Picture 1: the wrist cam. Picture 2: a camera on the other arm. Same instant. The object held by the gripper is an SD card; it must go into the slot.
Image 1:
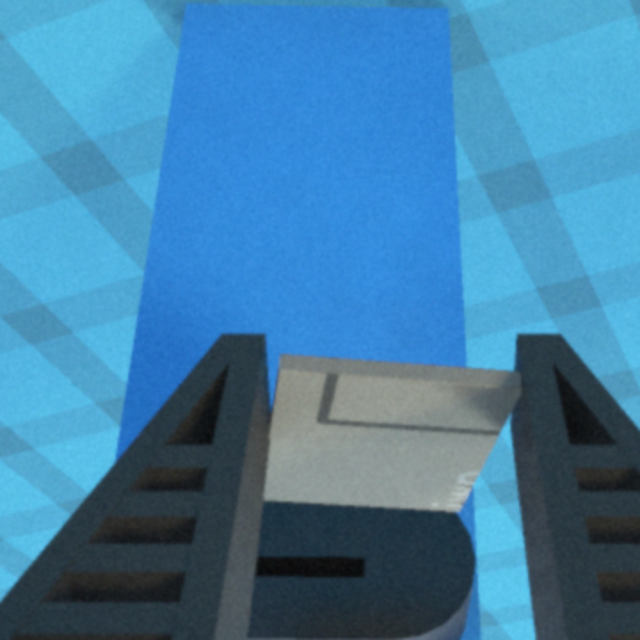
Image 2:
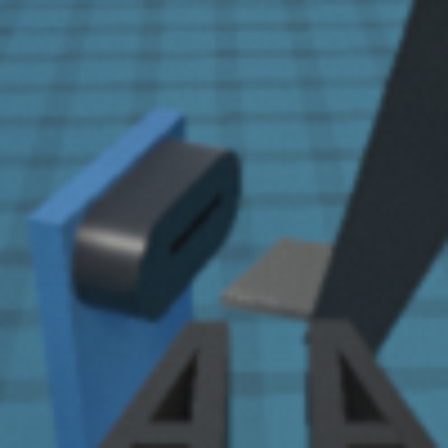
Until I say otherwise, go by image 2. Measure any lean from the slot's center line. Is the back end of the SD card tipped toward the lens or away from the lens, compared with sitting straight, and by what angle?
Toward the lens, 10°
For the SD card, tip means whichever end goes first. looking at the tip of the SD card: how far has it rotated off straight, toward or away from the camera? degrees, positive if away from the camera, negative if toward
+10°
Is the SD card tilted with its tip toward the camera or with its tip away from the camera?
It's tilted 10° with its tip away from the camera.
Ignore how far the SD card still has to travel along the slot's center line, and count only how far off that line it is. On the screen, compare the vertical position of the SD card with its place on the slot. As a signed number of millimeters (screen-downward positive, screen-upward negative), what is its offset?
+6.9 mm
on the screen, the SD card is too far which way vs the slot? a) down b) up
a
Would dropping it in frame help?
No
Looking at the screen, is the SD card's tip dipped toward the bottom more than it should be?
Yes
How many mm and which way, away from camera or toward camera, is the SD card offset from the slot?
9.6 mm toward the camera.
